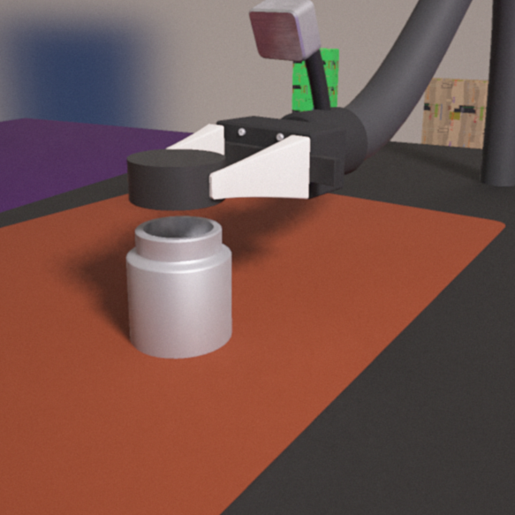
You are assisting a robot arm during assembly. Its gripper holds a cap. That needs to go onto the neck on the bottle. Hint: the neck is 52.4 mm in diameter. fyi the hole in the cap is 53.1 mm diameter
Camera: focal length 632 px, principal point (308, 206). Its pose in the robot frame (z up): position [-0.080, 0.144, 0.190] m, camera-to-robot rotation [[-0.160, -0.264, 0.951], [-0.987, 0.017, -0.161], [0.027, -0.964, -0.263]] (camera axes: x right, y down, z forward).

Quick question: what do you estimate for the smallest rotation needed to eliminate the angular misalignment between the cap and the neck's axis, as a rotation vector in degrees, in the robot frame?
[0, 0, 0]

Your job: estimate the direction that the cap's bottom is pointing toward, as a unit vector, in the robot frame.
[0.00, 0.00, -1.00]

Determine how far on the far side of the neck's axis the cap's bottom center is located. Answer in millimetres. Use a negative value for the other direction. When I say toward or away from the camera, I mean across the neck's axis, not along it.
-0.2
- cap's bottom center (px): (178, 198)
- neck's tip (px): (178, 227)
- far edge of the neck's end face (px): (178, 216)
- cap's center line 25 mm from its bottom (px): (176, 157)
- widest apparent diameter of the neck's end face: 83 px
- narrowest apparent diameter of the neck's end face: 24 px
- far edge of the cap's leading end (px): (177, 187)
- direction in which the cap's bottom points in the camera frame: [-0.03, 0.96, 0.26]
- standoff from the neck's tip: 18.7 mm
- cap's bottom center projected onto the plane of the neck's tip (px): (178, 227)
